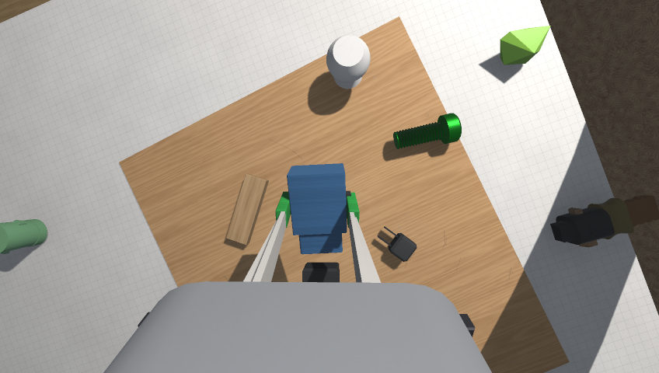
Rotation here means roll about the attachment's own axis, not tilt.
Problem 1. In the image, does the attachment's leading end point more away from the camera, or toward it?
away
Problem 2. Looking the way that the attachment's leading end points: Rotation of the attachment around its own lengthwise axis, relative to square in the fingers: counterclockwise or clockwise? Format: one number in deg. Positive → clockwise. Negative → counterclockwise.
0.1
